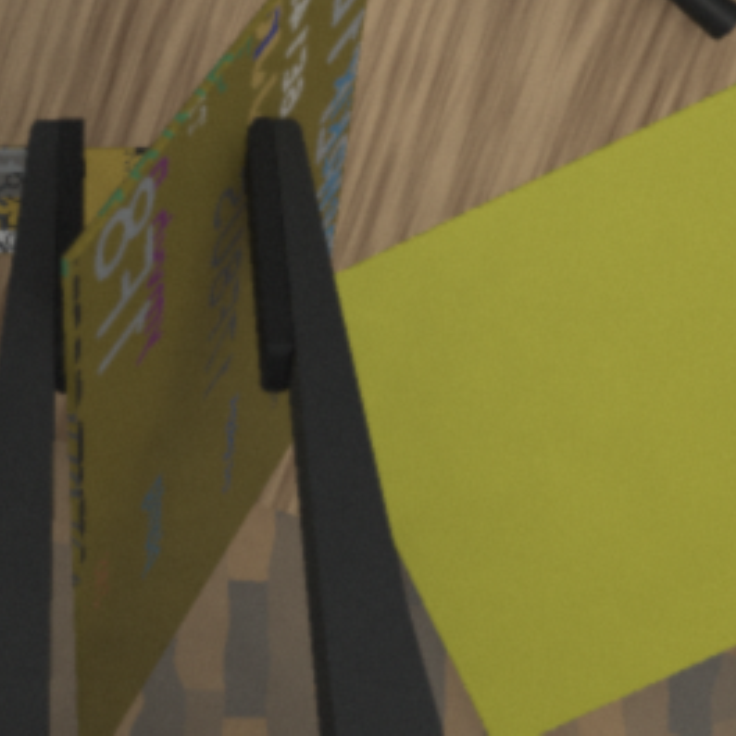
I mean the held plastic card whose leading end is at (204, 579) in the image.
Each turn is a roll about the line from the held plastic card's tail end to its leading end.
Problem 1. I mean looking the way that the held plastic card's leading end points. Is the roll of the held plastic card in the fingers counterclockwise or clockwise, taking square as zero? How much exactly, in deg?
31.1° clockwise

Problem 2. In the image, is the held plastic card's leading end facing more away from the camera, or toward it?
away
